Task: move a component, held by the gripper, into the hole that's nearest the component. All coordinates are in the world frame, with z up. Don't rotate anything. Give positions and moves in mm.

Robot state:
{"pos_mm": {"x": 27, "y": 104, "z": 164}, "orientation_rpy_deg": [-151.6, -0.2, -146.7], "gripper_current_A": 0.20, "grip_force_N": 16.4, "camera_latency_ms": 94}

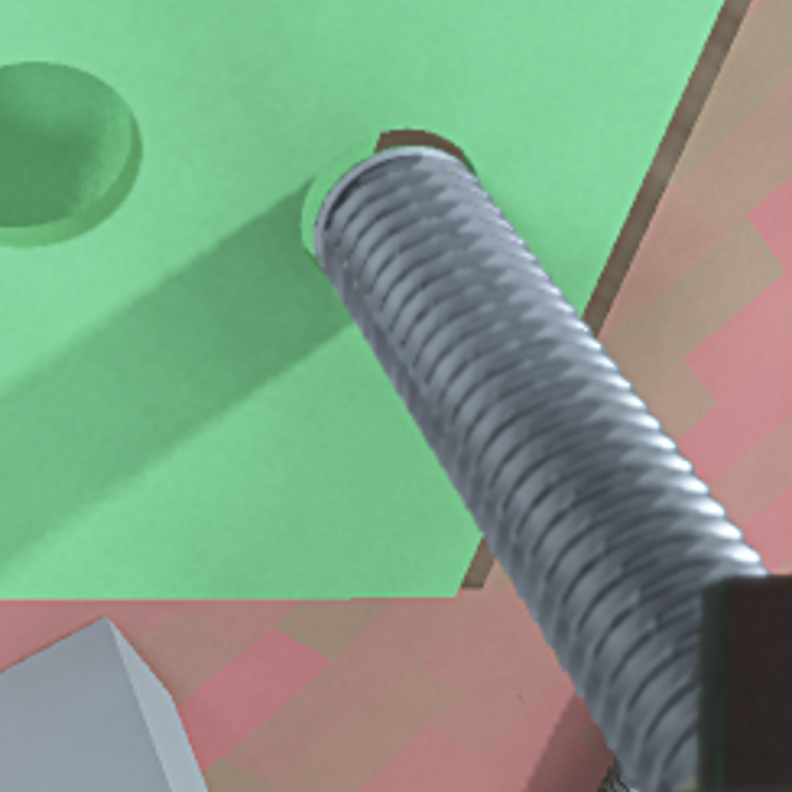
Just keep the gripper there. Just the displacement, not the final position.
{"x": 0, "y": 0, "z": 0}
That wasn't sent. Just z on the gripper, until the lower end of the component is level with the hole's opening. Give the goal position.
{"x": 27, "y": 104, "z": 163}
